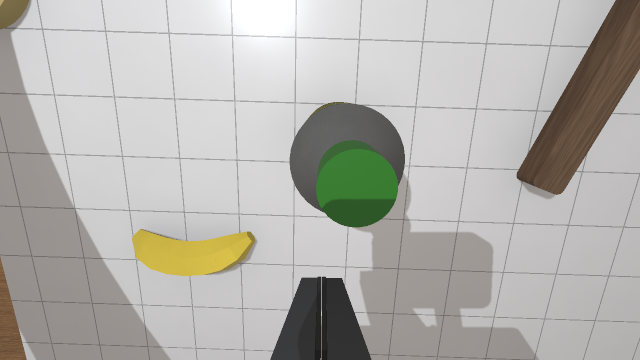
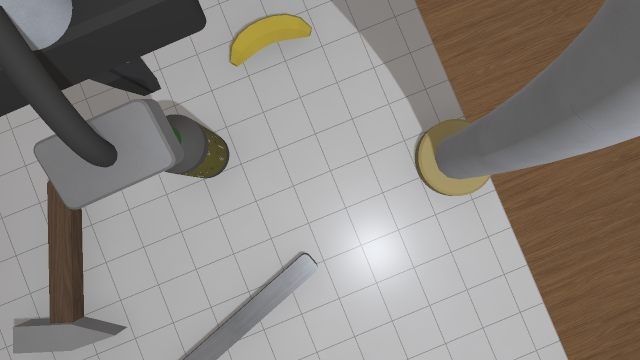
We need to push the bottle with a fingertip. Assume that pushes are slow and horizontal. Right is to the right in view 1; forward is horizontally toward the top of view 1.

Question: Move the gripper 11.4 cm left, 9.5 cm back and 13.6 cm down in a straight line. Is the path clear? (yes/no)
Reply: yes
